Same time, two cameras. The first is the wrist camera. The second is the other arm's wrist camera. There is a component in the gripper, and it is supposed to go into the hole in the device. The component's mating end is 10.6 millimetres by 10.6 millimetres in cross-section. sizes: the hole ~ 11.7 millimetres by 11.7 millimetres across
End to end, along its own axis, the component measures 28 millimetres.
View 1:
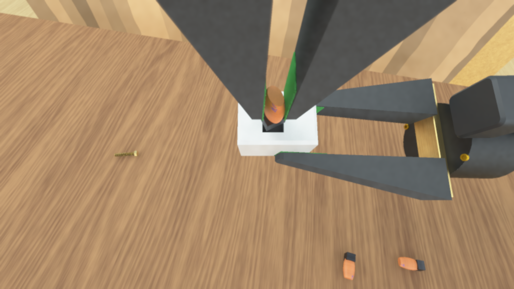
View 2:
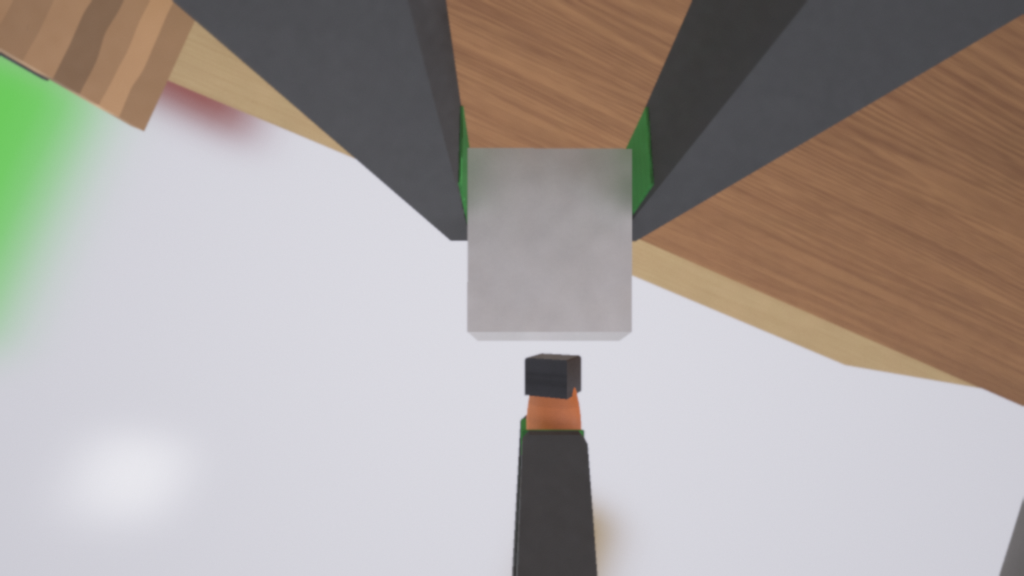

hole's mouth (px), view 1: (273, 122)
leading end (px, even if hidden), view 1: (271, 118)
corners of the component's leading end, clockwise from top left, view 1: (258, 114), (275, 106), (284, 122), (266, 130)
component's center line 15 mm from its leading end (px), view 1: (273, 107)
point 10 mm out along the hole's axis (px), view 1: (274, 116)
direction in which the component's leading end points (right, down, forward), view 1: [-0.01, 0.22, 0.98]
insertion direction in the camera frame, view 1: [-0.01, 0.22, 0.98]
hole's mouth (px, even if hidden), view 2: (554, 331)
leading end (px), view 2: (553, 356)
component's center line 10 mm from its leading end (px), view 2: (553, 397)
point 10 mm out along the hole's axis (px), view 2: (554, 373)
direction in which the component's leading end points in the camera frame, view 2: [0.00, -1.00, 0.02]
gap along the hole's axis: 6.1 mm
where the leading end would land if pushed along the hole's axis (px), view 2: (553, 331)
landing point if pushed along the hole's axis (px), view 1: (270, 121)
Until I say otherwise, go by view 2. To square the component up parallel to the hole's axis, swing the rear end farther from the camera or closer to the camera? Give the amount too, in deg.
0°
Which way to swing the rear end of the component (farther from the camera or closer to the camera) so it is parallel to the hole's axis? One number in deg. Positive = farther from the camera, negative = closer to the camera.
0
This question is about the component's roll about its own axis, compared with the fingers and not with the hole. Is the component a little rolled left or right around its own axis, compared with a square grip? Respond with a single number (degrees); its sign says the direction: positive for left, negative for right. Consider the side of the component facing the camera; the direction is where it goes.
26
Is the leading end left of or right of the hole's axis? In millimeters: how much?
0.2 mm left
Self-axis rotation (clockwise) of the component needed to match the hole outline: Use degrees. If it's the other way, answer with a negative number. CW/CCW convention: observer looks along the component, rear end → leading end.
26
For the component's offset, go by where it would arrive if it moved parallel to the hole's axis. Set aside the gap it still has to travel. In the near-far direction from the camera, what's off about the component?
It's too far from the camera.
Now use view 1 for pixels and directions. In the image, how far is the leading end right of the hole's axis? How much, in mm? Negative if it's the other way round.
-1.4
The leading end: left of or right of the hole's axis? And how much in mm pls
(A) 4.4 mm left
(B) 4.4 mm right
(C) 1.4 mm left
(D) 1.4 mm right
C
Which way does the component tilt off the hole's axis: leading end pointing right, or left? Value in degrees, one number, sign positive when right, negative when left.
0
